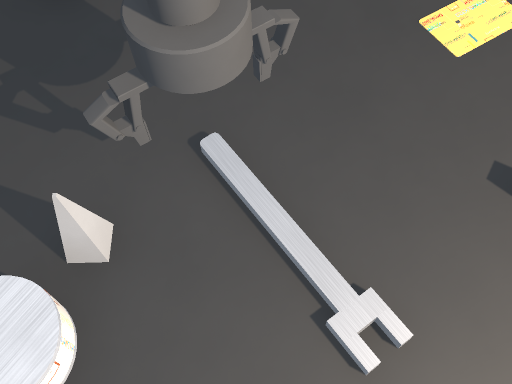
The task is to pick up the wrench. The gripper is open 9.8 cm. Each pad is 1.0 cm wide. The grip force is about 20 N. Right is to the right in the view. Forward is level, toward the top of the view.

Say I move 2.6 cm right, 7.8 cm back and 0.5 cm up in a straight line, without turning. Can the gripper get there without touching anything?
Yes
